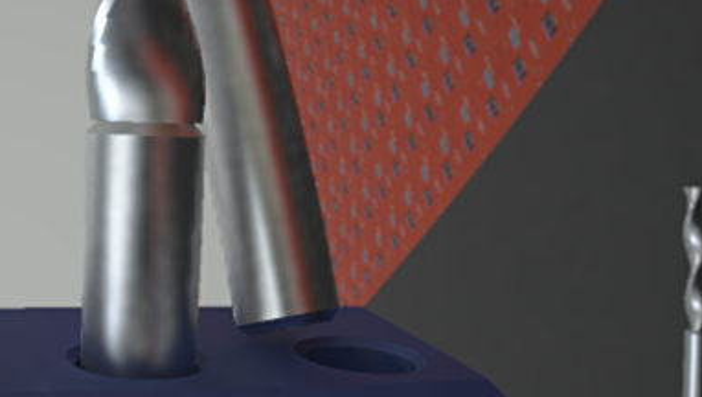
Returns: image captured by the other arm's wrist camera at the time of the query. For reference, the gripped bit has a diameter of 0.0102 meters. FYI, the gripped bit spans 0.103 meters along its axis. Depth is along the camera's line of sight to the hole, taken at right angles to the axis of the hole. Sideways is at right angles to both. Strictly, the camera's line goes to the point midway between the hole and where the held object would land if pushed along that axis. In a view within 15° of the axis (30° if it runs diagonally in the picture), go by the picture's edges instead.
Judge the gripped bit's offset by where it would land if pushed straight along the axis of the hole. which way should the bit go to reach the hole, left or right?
right
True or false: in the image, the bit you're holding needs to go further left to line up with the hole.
False
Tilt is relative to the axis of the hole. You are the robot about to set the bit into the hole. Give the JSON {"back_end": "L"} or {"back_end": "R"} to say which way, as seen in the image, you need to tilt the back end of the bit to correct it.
{"back_end": "R"}
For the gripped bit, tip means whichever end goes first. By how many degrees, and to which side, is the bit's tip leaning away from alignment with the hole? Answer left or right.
15 degrees, right
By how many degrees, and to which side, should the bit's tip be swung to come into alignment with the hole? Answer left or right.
15 degrees, left
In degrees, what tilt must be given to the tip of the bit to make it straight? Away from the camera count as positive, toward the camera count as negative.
+15°
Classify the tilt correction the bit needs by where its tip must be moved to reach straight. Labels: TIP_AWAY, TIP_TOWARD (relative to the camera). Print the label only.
TIP_AWAY
